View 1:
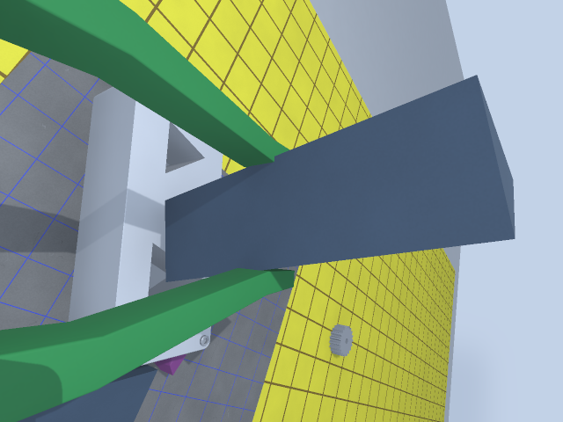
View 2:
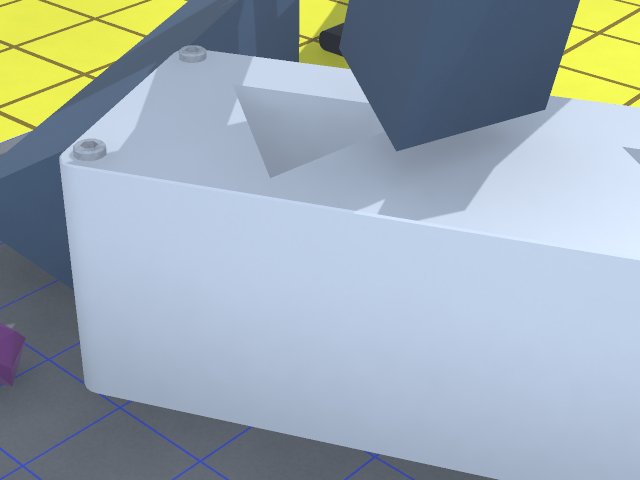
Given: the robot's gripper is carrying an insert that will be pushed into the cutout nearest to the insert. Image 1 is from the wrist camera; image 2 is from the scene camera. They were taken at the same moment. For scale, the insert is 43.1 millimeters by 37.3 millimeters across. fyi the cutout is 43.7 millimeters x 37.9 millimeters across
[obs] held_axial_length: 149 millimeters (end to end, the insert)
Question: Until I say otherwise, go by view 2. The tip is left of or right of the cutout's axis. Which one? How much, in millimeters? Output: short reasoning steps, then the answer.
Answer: Tip at (427, 100), cutout at (311, 122)
Gap along the axis ≈ 8.9 mm
Pushed straight in, it lands at (424, 142)
Its miss has a component of 113.3 px right
Scale that way ≈ 5.07 px/mm
Offset = 113.3 / 5.07 = 22.3 mm
=> 22.3 mm right
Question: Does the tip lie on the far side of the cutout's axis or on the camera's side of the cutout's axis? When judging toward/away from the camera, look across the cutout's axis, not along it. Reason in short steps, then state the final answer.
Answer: View 2: tip at (427, 100), cutout at (311, 122)
View 1: tip at (185, 241), cutout at (170, 283)
Let g be the gap along the axis, d the offset away from view 2's camera, and s the offset to the right in view 2
s ≈ 22.4 mm
In view 2 it looks 4.4 mm out along the axis: 0.9 g + 0.43 d - 0.02 s = 4.4
In view 1 it looks 2.7 mm out along the axis: 0.57 g - 0.74 d - 0.36 s = 2.7
Solving: g = 9.0 mm, d = -7.6 mm
=> Camera's side
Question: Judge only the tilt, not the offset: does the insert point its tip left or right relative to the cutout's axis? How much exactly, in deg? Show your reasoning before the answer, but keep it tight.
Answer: Tip at (427, 100)
10 mm back along its center line: (439, 52)
If it were straight, that would be at (430, 51)
The difference has a component of 9.3 px right
At about 5.39 px/mm, that's 9.3 / 5.39 = 1.7 mm
Its tail end leans asin(1.7 / 10) = 10° that way, so its tip points left
=> 10 deg left
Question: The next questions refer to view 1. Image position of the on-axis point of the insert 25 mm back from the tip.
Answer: (214, 234)
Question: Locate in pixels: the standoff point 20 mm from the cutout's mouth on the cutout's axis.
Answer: (192, 287)
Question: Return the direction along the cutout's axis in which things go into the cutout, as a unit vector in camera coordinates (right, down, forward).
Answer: [-0.79, 0.03, 0.62]
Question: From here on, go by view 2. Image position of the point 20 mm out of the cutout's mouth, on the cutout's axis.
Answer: (312, 27)
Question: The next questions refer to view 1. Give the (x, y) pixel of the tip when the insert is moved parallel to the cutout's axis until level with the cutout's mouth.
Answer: (176, 240)
